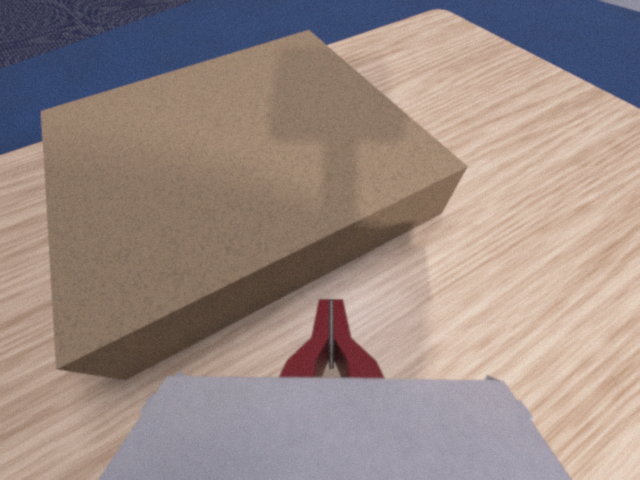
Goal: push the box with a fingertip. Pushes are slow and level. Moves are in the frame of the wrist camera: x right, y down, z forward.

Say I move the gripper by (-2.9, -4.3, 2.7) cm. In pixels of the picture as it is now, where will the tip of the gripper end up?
(277, 220)

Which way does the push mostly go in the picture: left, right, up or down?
up

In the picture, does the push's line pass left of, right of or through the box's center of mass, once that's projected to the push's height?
Through it

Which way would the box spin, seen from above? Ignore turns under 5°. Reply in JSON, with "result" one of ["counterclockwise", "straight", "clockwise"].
{"result": "straight"}

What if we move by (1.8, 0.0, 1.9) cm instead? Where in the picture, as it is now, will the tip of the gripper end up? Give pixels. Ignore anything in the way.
(363, 300)

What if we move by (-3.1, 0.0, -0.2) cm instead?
(263, 310)

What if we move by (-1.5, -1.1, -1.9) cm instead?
(295, 294)

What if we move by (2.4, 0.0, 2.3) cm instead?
(373, 299)
